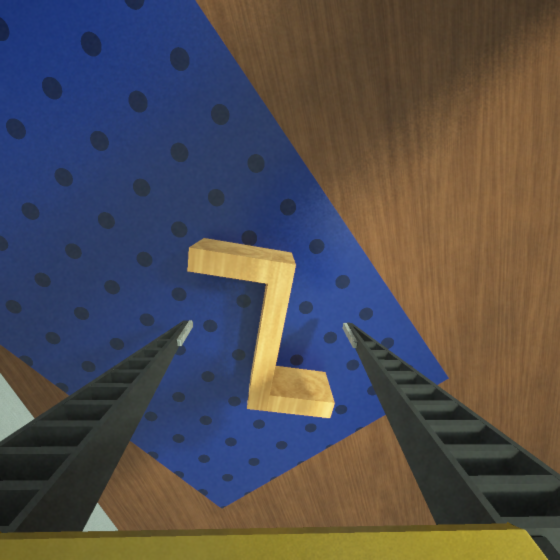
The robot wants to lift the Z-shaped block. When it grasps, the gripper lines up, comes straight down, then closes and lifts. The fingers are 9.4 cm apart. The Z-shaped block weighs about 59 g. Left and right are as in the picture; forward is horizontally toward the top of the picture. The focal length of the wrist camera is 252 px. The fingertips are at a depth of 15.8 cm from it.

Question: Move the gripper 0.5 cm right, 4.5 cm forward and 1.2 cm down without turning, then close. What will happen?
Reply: A finger hits the Z-shaped block on the way in.

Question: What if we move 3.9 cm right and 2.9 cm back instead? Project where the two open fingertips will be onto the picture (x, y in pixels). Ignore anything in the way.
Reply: [257, 361] and [396, 362]
